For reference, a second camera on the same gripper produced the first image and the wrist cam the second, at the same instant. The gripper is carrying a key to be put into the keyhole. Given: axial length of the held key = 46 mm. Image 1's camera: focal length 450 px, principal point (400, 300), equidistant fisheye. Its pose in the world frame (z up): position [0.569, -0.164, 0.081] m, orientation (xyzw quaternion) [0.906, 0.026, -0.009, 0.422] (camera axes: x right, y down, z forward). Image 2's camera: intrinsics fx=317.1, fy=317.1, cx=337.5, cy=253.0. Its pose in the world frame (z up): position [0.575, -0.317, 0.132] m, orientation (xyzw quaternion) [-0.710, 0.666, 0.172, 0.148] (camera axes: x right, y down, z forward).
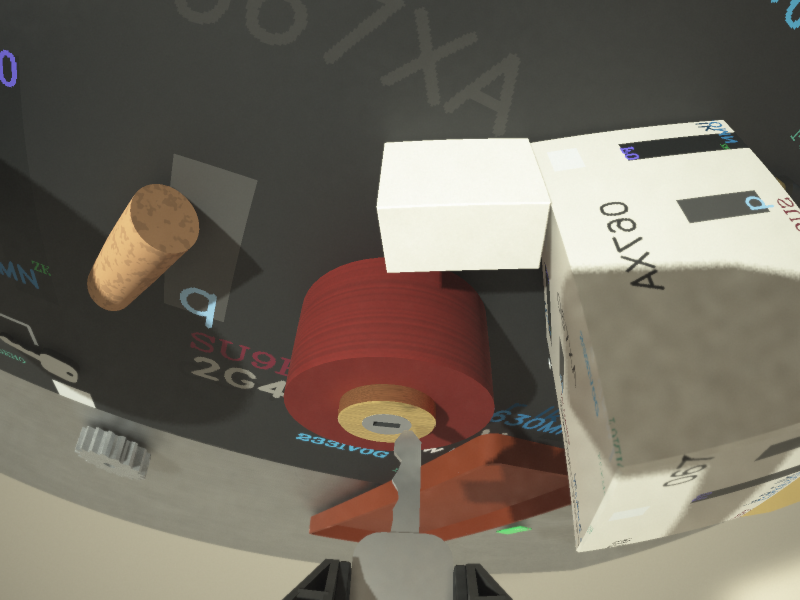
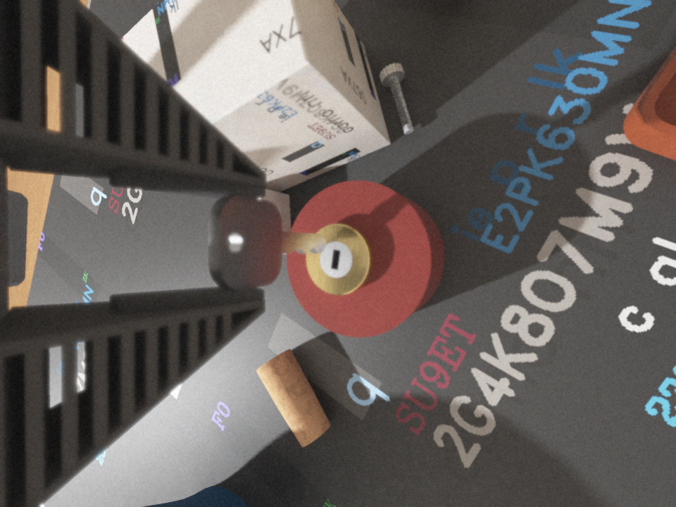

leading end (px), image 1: (407, 432)
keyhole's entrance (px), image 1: (386, 424)
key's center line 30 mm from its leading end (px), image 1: (403, 556)
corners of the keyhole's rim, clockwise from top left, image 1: (373, 421), (400, 423), (399, 428), (372, 425)
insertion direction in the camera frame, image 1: [0.04, -0.76, 0.64]
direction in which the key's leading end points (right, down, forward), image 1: [0.04, -0.76, 0.65]
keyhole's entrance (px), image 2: (335, 259)
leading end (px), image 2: (322, 243)
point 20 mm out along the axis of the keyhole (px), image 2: (304, 262)
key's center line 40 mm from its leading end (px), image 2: (235, 242)
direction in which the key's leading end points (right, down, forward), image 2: [0.45, -0.02, 0.89]
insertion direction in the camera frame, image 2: [0.44, -0.02, 0.90]
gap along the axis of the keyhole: 3.3 mm
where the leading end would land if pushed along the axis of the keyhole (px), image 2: (327, 243)
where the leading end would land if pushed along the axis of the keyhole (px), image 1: (408, 419)

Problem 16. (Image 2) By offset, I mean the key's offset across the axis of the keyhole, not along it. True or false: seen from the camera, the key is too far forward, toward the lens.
False

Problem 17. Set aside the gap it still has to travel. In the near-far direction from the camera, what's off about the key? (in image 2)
It's too far from the camera.

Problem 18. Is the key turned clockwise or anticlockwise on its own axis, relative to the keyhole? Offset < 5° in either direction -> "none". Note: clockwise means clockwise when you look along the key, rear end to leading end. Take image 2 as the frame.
anticlockwise

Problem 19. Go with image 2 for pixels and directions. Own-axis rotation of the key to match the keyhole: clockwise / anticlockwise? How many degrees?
clockwise, 8°

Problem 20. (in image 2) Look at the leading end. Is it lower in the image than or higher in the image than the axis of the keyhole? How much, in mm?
higher, 5.5 mm

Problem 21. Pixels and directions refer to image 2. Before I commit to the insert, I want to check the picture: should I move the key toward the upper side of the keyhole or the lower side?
Move it toward the lower side in the picture.
